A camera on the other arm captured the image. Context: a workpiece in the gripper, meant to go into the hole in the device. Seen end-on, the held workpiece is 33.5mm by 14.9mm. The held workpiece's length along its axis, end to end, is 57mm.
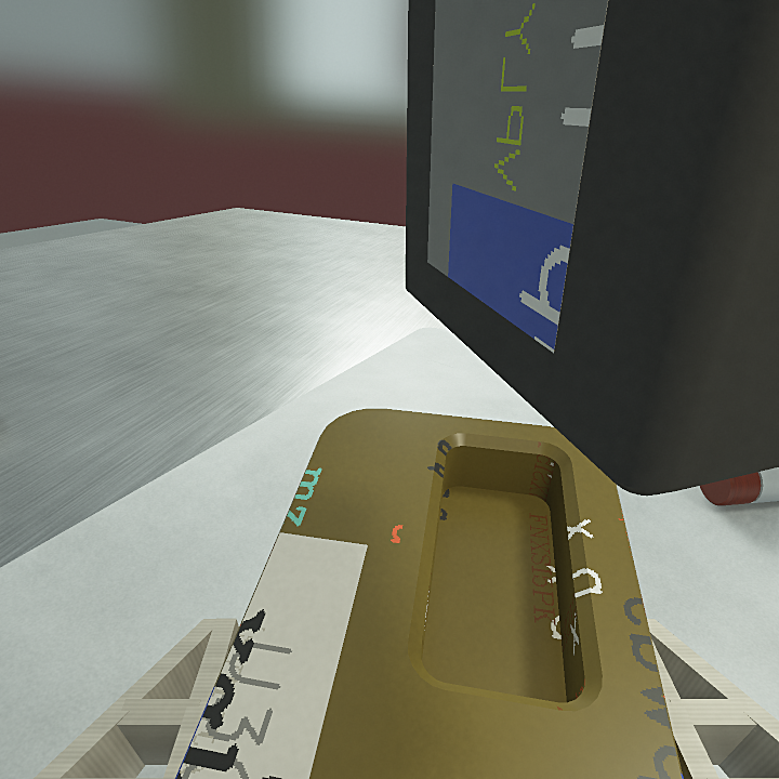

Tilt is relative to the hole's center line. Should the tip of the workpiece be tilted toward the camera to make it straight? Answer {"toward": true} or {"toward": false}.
{"toward": false}
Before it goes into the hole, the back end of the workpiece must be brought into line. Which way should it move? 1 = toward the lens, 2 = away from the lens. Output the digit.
1
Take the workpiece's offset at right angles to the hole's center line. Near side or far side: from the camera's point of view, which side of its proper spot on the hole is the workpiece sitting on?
Near side
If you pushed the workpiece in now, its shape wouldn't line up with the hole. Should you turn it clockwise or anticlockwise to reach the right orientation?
Turn it clockwise.
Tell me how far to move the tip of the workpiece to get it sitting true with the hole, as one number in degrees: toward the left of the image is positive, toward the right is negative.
3°
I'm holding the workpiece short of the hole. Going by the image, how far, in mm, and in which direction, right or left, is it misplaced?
1.9 mm, right
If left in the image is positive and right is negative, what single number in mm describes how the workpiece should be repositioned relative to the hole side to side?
+1.9 mm
